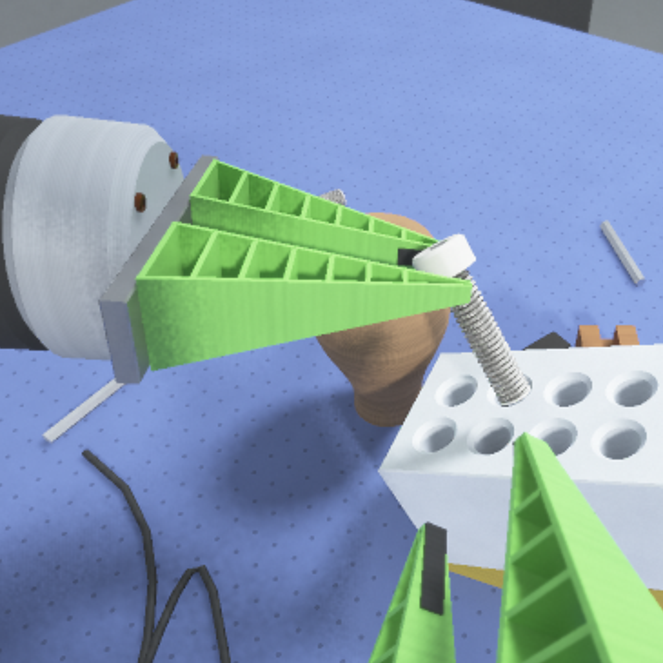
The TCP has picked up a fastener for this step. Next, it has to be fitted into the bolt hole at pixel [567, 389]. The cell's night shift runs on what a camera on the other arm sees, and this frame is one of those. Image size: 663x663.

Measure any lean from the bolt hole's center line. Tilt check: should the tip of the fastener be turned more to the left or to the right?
left
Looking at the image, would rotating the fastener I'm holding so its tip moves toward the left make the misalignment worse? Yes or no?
No
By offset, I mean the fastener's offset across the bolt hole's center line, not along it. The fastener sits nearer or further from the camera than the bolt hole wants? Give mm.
Nearer, 4 mm.
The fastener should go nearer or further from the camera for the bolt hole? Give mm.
Further, 4 mm.
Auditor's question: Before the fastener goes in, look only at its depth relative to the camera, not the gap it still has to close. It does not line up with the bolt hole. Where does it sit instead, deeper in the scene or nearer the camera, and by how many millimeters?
Nearer the camera, 4 mm
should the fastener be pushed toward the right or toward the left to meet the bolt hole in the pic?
toward the right
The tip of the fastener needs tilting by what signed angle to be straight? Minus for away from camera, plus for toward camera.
-20°
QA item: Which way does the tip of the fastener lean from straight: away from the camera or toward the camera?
The tip leans 20° toward the camera.
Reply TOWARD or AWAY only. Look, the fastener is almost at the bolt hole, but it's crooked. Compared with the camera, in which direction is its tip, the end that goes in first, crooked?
TOWARD
